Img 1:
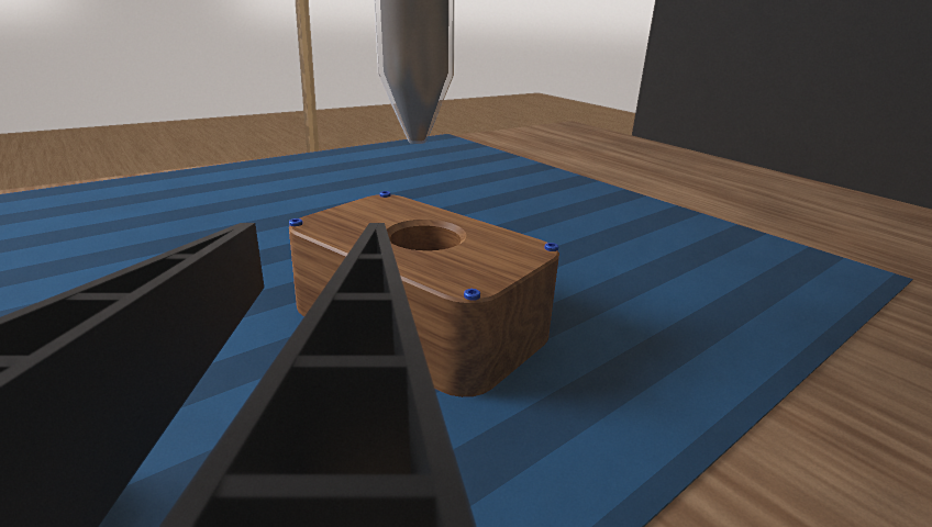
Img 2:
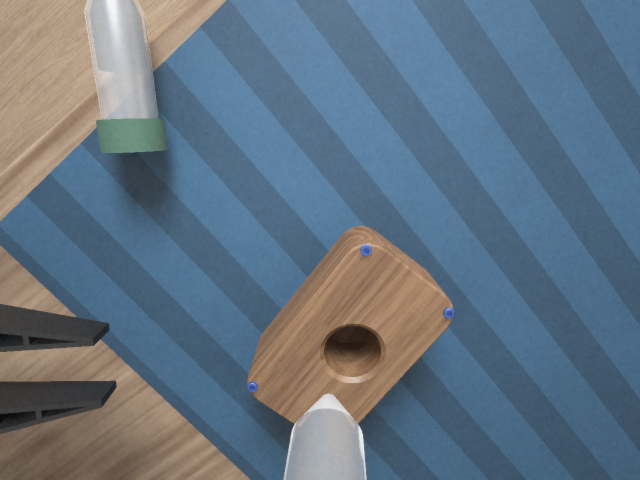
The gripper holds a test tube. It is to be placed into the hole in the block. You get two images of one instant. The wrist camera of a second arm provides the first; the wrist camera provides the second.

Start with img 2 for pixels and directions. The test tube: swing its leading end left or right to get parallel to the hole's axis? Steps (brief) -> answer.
Leading end at [328, 400]
30 mm back along its center line: [326, 459]
If it were straight, that would be at [330, 462]
The difference has a component of 4.3 px left
At about 3.26 px/mm, that's 4.3 / 3.26 = 1.3 mm
Its rear end leans asin(1.3 / 30) = 2° that way, so its leading end points right
Final answer: left

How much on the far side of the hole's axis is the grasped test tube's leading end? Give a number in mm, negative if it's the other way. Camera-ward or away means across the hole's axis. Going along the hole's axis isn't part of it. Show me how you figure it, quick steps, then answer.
Img 2: leading end at [328, 400], hole at [352, 354]
Img 1: leading end at [417, 141], hole at [425, 233]
Let g be the gap along the axis, d the offset away from img 2's camera, and s the offset to the right in img 2
s ≈ -11.9 mm
In img 2 it looks 15.6 mm out along the axis: 0.5 g + 0.86 d + 0.05 s = 15.6
In img 1 it looks 30.6 mm out along the axis: 0.92 g + 0.01 d + 0.38 s = 30.6
Solving: g = 38.2 mm, d = -3.4 mm
Final answer: -3.4
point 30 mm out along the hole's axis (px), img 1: [426, 156]
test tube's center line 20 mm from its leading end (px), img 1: [416, 79]
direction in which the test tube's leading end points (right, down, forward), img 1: [-0.02, 0.88, 0.47]
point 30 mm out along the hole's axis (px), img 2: [358, 393]
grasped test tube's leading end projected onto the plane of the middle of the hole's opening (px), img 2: [326, 349]
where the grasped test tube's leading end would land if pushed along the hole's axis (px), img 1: [416, 246]

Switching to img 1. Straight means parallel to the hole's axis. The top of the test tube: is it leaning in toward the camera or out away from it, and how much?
In toward the camera, 3 degrees

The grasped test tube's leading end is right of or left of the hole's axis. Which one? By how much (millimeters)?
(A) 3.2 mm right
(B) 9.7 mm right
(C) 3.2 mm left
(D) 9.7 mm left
C

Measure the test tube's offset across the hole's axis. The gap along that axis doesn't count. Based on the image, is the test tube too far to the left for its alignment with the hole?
Yes
